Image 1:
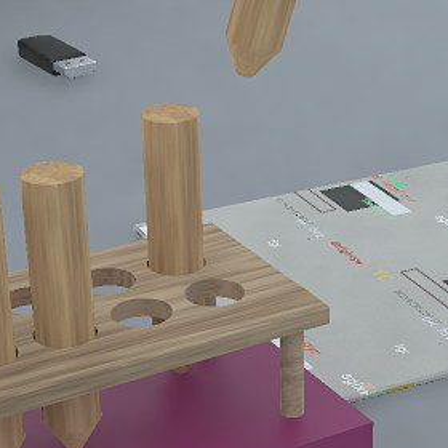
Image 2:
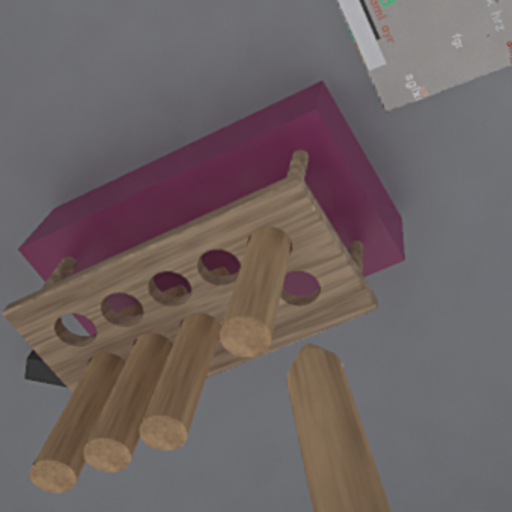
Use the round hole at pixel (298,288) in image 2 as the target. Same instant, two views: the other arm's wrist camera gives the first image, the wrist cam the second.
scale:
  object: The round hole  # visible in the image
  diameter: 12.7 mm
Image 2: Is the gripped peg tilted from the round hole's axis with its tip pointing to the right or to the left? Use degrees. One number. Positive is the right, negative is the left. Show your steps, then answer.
Tip at [308, 350]
30 mm back along its center line: [341, 473]
If it were straight, that would be at [289, 489]
The difference has a component of 49.0 px to the right
At about 5.83 px/mm, that's 49.0 / 5.83 = 8.4 mm
Its rear end leans asin(8.4 / 30) = 16° that way, so its tip points to the left
So: -16
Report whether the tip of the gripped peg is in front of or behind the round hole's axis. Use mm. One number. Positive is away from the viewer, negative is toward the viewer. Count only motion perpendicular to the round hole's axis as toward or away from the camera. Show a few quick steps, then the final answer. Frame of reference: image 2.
Image 2: tip at [308, 350], round hole at [298, 288]
Image 1: tip at [243, 74], round hole at [214, 292]
Let g be the gap along the axis, d the offset away from image 2's camera, and s the offset to the right in image 2
s ≈ 4.7 mm
In image 2 it looks 12.1 mm out along the axis: 0.66 g + 0.76 d - 0.01 s = 12.1
In image 1 it looks 44.1 mm out along the axis: 0.89 g - 0.44 d - 0.06 s = 44.1
Solving: g = 40.4 mm, d = -19.1 mm
So: -19.1
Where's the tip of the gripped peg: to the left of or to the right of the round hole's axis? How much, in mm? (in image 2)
4.7 mm right
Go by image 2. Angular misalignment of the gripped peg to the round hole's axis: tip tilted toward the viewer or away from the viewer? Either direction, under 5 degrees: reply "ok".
away
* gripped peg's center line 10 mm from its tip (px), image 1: [257, 27]
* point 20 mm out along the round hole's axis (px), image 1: [211, 202]
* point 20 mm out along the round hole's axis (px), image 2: [289, 342]
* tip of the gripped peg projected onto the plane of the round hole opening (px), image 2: [323, 236]
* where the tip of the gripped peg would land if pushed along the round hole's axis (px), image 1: [246, 254]
